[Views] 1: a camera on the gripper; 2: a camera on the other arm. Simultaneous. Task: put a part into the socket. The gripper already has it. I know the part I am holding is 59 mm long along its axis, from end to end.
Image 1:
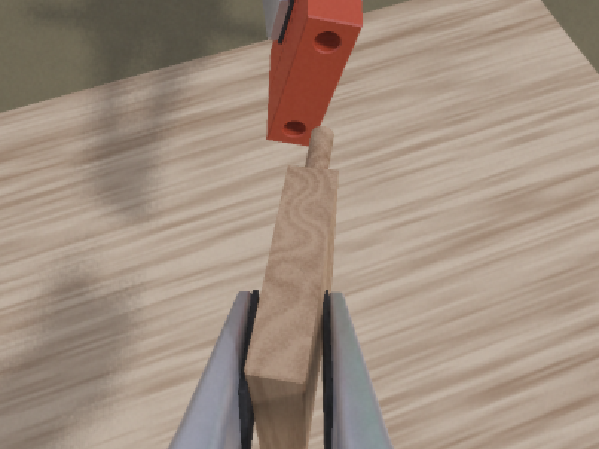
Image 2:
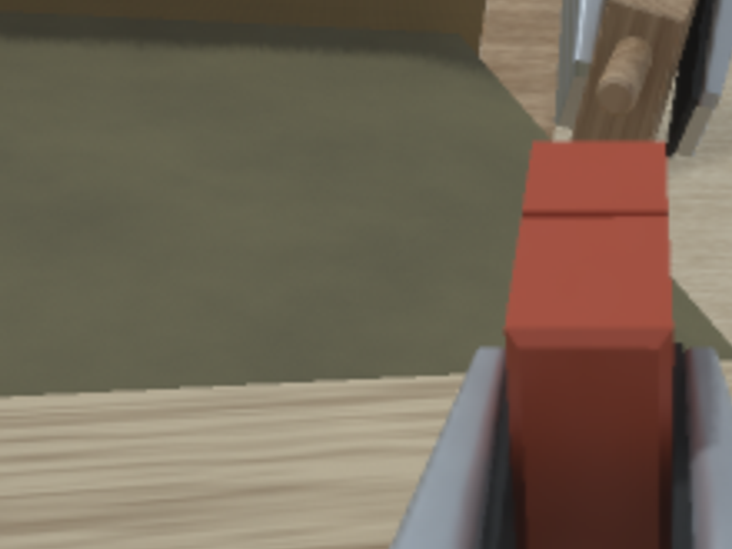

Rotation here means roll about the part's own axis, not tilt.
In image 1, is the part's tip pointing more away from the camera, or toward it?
away
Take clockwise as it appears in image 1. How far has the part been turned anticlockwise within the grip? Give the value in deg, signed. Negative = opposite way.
0
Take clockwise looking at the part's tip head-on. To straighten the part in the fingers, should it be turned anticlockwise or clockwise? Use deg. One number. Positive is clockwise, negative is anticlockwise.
0
